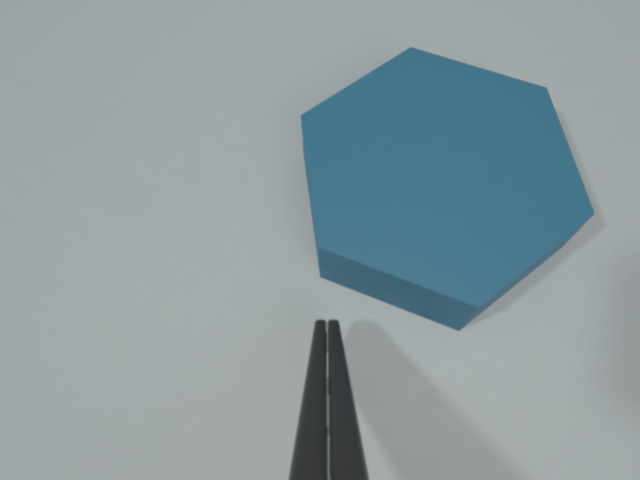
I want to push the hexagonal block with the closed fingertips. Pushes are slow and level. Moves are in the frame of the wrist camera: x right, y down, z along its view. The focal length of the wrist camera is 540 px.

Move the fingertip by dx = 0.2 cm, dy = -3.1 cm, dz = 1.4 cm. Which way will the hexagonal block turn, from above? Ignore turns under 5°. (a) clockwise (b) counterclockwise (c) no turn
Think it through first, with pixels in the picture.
The push goes from (327, 340) to (331, 225).
In the picture, it goes mostly up.
The center of mass is at (433, 182).
The push's line passes left of the center of mass.
Pushing up, left of the center of mass, turns it clockwise.
Answer: a
